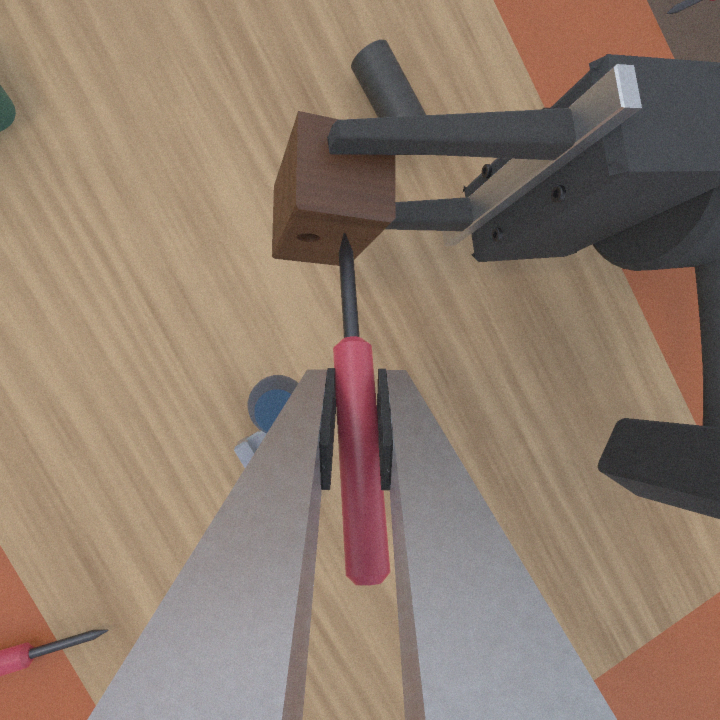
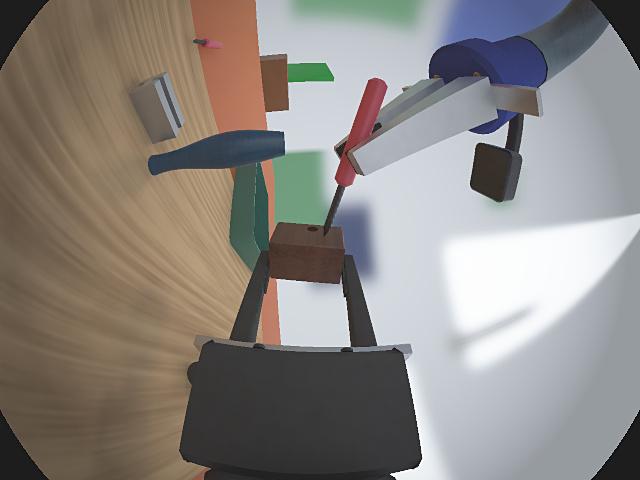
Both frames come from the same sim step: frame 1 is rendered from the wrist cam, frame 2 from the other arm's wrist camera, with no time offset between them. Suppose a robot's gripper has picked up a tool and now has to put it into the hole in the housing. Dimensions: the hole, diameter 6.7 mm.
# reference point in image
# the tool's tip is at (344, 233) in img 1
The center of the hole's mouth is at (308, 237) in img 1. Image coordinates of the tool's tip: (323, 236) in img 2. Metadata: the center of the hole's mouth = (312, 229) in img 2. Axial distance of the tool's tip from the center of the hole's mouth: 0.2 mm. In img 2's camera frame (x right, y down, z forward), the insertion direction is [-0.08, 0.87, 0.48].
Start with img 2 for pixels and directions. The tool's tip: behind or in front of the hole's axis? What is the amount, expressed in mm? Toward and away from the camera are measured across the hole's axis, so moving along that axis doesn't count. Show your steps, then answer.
Img 2: tip at (323, 236), hole at (312, 229)
Img 1: tip at (344, 233), hole at (308, 237)
Let g be the gap along the axis, d the offset away from img 2's camera, and s the offset to the right in img 2
s ≈ 7.0 mm
In img 2 it looks -3.7 mm out along the axis: 0.9 g + 0.44 d - 0.01 s = -3.7
In img 1 it looks 9.9 mm across the axis (right is positive): -0.98 d + 0.21 s = 9.9
Solving: g = 0.2 mm, d = -8.6 mm
Answer: 8.6 mm in front
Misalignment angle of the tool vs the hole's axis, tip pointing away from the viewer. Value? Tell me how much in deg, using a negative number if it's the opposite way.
1
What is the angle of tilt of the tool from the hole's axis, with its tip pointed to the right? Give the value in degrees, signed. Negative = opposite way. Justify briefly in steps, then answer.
Tip at (323, 236)
50 mm back along its center line: (354, 150)
If it were straight, that would be at (332, 146)
The difference has a component of 21.9 px to the right
At about 2.05 px/mm, that's 21.9 / 2.05 = 10.7 mm
Its rear end leans asin(10.7 / 50) = 12° that way, so its tip points to the left
Answer: -12
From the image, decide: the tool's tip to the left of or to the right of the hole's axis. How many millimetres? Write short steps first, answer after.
Tip at (323, 236), hole at (312, 229)
Gap along the axis ≈ 0.2 mm
Pushed straight in, it lands at (323, 236)
Its miss has a component of 12.0 px to the right
Scale that way ≈ 1.72 px/mm
Offset = 12.0 / 1.72 = 7.0 mm
Answer: 7.0 mm right
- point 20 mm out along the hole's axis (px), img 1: (306, 306)
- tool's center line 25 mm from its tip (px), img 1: (350, 316)
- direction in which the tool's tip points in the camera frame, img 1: [-0.07, -0.95, 0.32]
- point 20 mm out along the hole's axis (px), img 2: (314, 197)
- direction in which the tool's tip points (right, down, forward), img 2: [-0.29, 0.83, 0.48]
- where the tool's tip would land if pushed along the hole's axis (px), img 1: (344, 232)
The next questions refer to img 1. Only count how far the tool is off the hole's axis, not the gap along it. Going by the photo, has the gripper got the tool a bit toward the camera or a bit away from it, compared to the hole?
A bit toward the camera, 4.7 mm.
